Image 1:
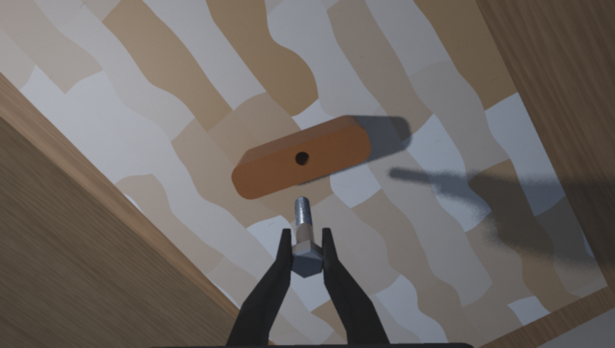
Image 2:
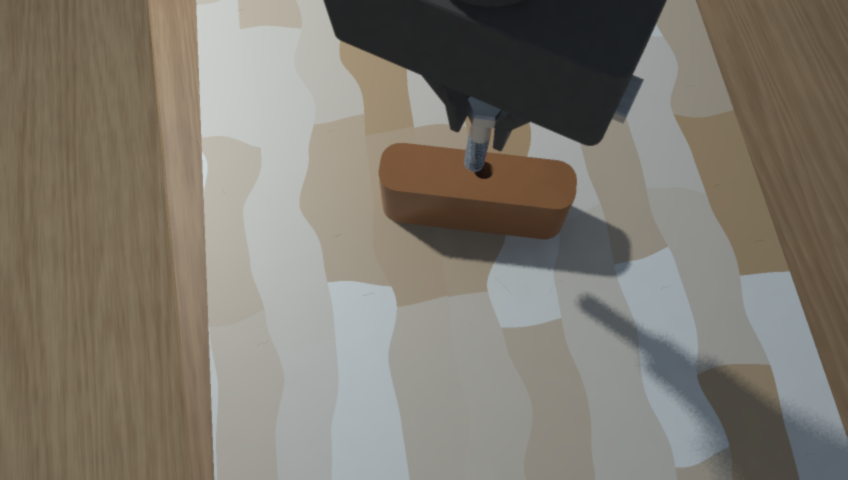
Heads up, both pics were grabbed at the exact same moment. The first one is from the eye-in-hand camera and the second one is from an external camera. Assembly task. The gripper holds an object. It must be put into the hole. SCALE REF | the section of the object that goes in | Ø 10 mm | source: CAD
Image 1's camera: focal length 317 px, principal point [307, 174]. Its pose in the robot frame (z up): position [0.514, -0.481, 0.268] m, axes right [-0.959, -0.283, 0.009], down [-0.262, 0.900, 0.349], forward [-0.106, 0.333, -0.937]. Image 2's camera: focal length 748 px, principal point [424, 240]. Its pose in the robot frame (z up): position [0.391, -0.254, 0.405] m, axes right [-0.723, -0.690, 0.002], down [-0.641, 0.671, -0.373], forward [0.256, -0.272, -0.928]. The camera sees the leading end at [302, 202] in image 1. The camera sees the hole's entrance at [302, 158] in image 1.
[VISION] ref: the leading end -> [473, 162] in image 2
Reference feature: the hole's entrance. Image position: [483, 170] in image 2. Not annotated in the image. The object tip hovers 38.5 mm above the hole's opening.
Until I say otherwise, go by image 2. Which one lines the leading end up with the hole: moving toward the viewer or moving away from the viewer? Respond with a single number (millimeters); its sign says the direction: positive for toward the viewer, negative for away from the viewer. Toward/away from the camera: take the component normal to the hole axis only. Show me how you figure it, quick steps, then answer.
Image 2: leading end at [473, 162], hole at [483, 170]
Image 1: leading end at [302, 202], hole at [302, 158]
Let g be the gap along the axis, d the offset away from image 2's camera, and s the offset to the right in image 2
s ≈ -5.6 mm
In image 2 it looks 2.9 mm out along the axis: 0.46 g + 0.89 d + 0.01 s = 2.9
In image 1 it looks 28.6 mm out along the axis: 0.3 g - 0.9 d - 0.32 s = 28.6
Solving: g = 38.9 mm, d = -16.8 mm
Final answer: -16.8

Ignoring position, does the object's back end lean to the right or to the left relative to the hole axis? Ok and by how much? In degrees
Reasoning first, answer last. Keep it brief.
Leading end at [473, 162]
50 mm back along its center line: [484, 114]
If it were straight, that would be at [481, 107]
The difference has a component of 3.6 px to the right
At about 2.36 px/mm, that's 3.6 / 2.36 = 1.5 mm
Its back end leans asin(1.5 / 50) = 2° that way, so its leading end points to the left
Final answer: Right, 2°

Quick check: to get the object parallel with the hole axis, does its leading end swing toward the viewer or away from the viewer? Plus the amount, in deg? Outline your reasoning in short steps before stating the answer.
If it were straight, the object would be seen about 28° from end-on
It's seen about 25° from end-on
Its back end leans 28 - 25 = 3° toward the viewer, so its leading end points away from the viewer
Final answer: Toward, 3°

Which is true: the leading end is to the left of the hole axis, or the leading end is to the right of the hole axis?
Left
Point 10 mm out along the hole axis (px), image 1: [302, 162]
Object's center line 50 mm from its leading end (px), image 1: [306, 250]
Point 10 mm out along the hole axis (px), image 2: [485, 161]
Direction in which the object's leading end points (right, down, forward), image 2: [-0.02, 0.31, 0.95]
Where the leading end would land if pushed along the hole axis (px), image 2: [469, 196]
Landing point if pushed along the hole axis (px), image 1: [302, 180]
